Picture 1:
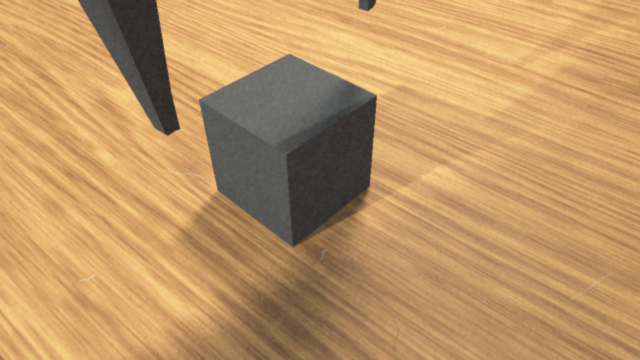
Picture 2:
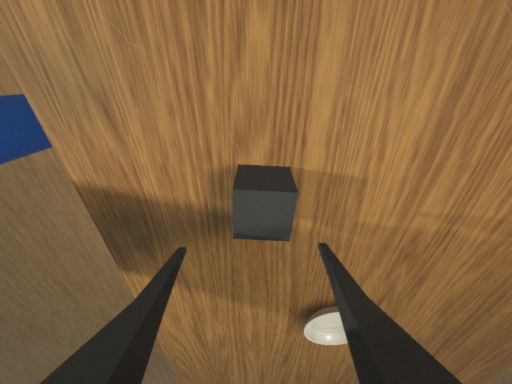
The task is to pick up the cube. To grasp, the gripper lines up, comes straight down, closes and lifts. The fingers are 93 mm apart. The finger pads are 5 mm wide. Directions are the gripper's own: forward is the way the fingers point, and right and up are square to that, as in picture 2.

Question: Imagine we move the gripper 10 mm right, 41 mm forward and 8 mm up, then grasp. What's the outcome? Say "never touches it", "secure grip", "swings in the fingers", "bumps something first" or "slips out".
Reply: secure grip

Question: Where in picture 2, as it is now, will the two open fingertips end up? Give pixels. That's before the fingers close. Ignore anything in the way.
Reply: [210, 205] and [317, 201]
